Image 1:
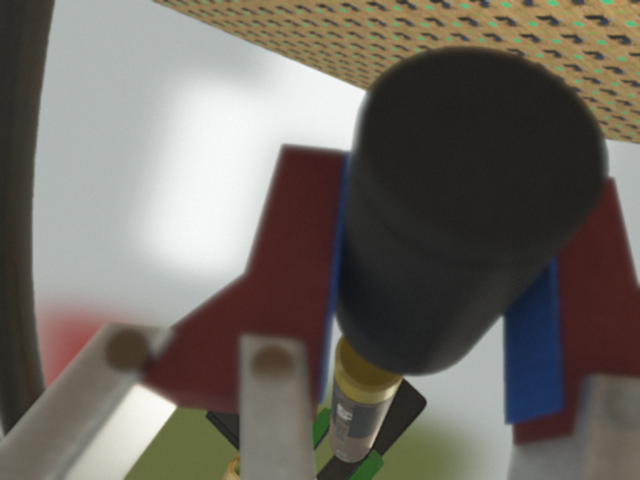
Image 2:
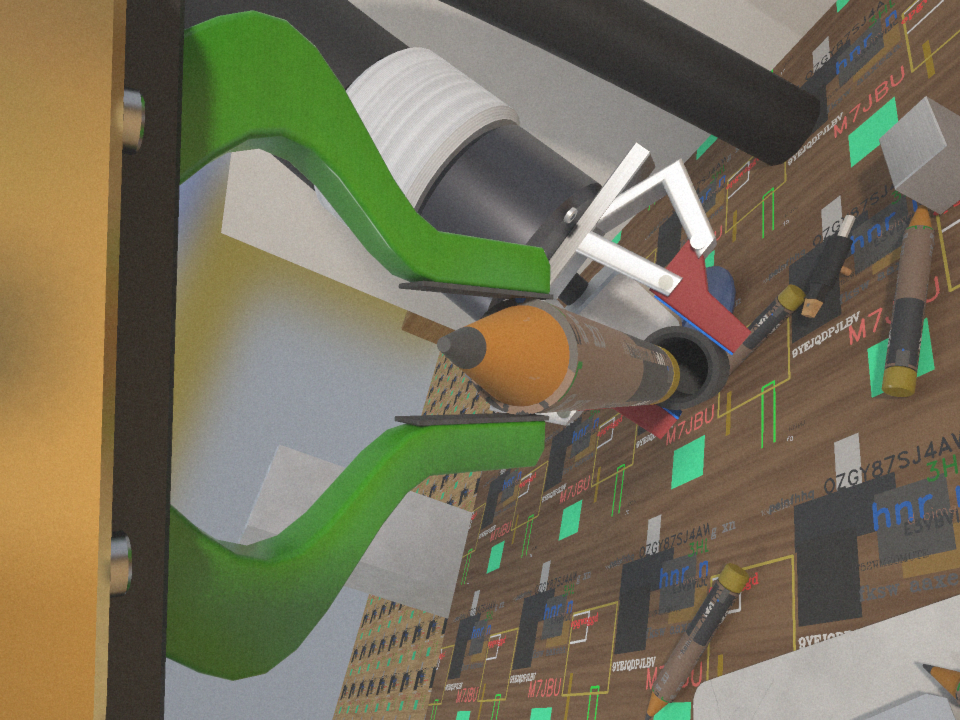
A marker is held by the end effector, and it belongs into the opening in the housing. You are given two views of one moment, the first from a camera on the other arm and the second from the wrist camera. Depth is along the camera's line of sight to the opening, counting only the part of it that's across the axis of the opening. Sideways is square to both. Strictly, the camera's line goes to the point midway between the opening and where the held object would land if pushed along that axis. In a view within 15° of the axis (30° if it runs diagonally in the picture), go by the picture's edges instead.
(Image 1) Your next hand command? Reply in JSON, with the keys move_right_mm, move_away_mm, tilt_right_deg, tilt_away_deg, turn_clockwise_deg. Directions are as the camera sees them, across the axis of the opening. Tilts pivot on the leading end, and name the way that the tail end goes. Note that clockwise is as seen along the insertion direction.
{"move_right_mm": 2.5, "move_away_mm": 1.7, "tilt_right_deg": -2, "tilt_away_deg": 1, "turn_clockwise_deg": 0}
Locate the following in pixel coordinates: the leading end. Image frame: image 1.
(371, 354)
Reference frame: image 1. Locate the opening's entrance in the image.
(408, 301)
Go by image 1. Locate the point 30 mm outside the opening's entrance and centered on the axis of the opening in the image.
(384, 353)
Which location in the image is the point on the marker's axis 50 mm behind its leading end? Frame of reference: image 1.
(358, 409)
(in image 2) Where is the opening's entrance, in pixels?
(675, 367)
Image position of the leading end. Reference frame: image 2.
(650, 374)
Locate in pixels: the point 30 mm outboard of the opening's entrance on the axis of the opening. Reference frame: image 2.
(658, 368)
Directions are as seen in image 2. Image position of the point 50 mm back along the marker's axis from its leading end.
(605, 368)
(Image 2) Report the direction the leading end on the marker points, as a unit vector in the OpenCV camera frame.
[0.39, 0.04, 0.92]
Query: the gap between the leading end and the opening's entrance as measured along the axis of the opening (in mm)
28.6 mm
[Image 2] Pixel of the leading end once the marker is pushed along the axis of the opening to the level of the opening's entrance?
(666, 373)
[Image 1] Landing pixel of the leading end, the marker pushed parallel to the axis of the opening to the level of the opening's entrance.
(390, 304)
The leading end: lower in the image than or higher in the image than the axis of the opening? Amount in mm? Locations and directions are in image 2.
lower, 1.7 mm
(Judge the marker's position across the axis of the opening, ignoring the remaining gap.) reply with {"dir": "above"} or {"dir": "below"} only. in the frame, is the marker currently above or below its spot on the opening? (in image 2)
{"dir": "below"}
